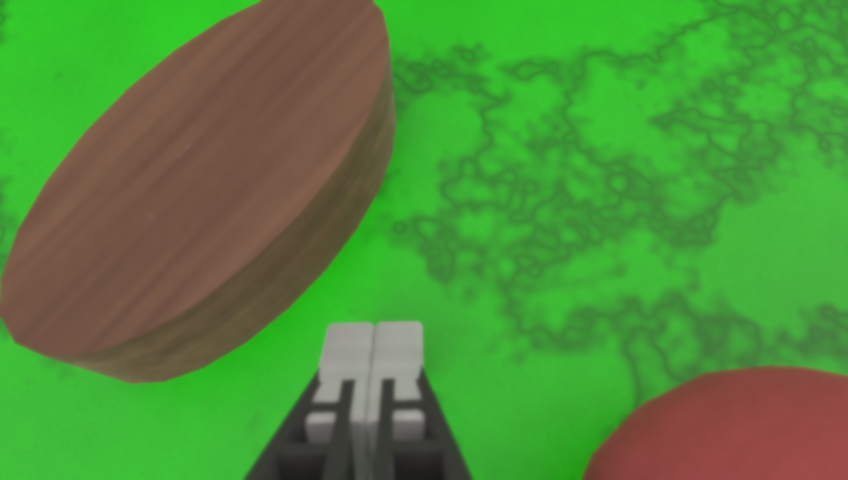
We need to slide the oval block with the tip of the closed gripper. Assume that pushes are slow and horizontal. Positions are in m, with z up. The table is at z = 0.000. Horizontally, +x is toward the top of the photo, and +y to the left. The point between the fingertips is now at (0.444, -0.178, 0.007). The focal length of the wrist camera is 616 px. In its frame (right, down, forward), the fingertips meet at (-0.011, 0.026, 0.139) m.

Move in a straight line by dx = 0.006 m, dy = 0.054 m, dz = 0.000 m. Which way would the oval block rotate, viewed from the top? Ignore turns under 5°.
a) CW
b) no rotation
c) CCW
a
